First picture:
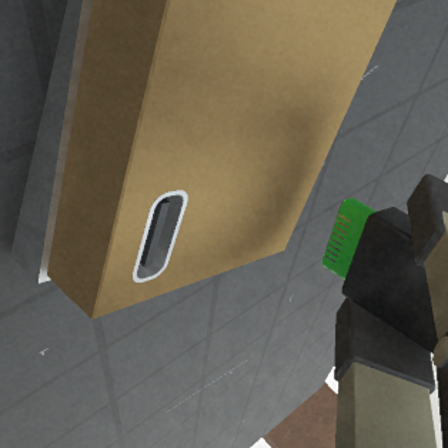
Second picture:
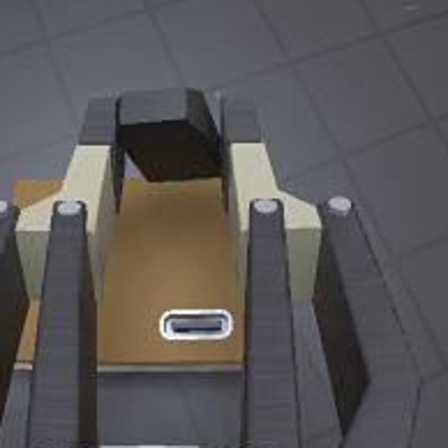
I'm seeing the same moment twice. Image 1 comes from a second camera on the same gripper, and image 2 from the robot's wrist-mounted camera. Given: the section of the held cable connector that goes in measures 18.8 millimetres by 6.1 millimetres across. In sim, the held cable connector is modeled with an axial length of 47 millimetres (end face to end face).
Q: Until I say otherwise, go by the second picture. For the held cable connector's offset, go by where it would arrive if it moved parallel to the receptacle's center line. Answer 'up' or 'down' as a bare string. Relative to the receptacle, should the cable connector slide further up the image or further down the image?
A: down

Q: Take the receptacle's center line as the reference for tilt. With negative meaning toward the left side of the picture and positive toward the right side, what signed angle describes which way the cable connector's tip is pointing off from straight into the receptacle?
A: +8.0°

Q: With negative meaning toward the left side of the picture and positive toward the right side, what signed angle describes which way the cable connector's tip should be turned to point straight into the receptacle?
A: -8.0°

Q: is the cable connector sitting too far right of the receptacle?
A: no

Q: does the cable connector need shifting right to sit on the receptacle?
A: yes

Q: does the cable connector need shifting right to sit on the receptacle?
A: yes

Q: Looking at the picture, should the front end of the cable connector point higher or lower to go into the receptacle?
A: lower

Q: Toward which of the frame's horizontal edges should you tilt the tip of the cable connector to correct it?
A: Toward the bottom edge
